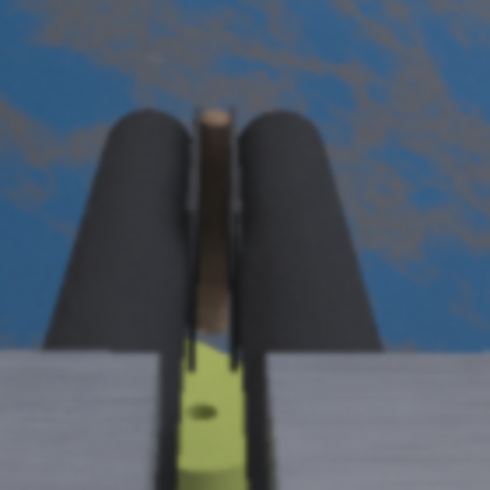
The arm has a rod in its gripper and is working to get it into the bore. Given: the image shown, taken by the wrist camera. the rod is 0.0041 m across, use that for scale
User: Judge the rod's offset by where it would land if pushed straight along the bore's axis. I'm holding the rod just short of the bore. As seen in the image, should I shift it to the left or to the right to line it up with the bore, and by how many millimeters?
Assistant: To the left, 1.3 mm
